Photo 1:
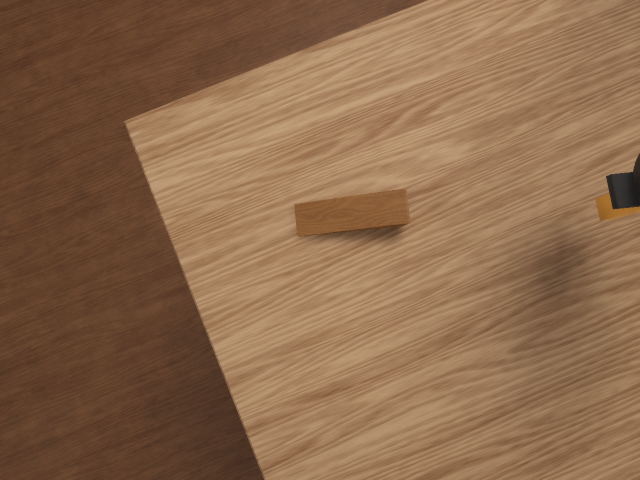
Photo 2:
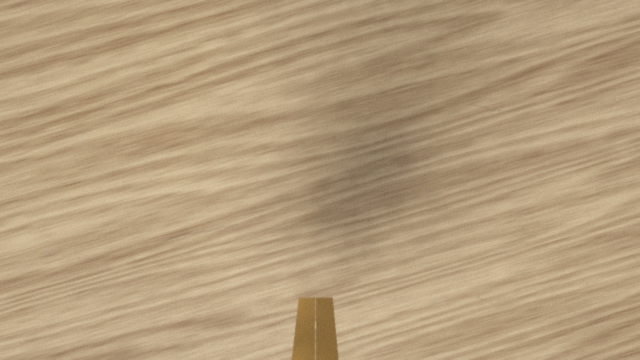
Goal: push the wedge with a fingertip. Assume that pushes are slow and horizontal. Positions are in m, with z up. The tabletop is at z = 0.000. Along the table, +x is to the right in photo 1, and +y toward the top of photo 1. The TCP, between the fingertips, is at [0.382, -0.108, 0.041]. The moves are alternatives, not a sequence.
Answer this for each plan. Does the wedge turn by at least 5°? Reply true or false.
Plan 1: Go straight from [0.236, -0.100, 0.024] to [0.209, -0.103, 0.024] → false
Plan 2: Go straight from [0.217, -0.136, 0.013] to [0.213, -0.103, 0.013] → true
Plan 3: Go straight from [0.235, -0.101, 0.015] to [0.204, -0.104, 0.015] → false
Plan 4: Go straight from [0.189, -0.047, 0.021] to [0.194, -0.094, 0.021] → true
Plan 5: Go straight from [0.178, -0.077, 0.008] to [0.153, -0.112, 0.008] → true
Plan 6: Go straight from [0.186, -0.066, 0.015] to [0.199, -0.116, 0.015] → true
